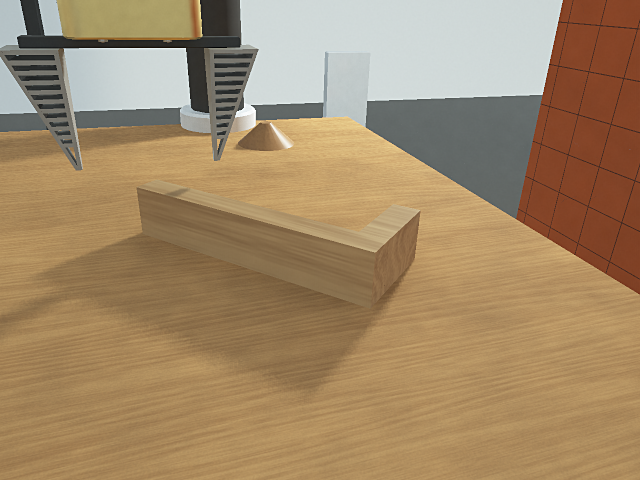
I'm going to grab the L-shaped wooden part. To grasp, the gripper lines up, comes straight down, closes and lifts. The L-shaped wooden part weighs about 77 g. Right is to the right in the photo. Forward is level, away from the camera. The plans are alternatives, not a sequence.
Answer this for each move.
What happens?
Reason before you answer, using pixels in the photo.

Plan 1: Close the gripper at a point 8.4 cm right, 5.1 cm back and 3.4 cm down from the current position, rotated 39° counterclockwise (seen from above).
Open fingertips: (229, 279) and (312, 227)
Their height above the table: 1.2 cm
Way in: clear.
The fingers overlap it by 2.1 cm from their tips.
Width at the pads: 1.7 cm
Once gripped, the pads press on it head-on.
Weight: about 77 g
Center of mass: (281, 238), 0.7 cm horizontally from the middle of where it's gripped
The pads can hold that.
Answer: It's held firmly, and lifts cleanly.

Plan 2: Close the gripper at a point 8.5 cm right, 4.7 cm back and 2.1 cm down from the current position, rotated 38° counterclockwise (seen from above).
Open fingertips: (229, 253) and (314, 206)
Their height above the table: 2.6 cm
Way in: clear.
The fingers overlap it by 0.8 cm from their tips.
Width at the pads: 1.7 cm
Once gripped, the pads press on it head-on.
Weight: about 77 g
Center of mass: (281, 238), 0.7 cm horizontally from the middle of where it's gripped
The pads can hold that.
Answer: It's held firmly, and lifts cleanly.

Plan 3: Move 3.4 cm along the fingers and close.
Open fingertips: (91, 219) and (216, 206)
Their height above the table: 1.2 cm
Way in: clear.
The fingers overlap it by 2.1 cm from their tips.
They meet a corner or a slope.
That's too steep for friction to hold.
Answer: It slips out as the fingers close.

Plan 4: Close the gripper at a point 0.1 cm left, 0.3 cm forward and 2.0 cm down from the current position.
Open fingertips: (89, 197) and (215, 186)
Their height above the table: 2.6 cm
Way in: clear.
The fingers overlap it by 0.7 cm from their tips.
They meet a corner or a slope.
That's too steep for friction to hold.
Answer: It slips out as the fingers close.

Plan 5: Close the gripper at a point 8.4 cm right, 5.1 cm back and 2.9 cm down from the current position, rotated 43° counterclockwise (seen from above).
Open fingertips: (231, 272) and (308, 219)
Their height above the table: 1.7 cm
Way in: clear.
The fingers overlap it by 1.6 cm from their tips.
Width at the pads: 1.7 cm
Once gripped, the pads press on it head-on.
Weight: about 77 g
Center of mass: (281, 238), 0.7 cm horizontally from the middle of where it's gripped
The pads can hold that.
Answer: It's held firmly, and lifts cleanly.
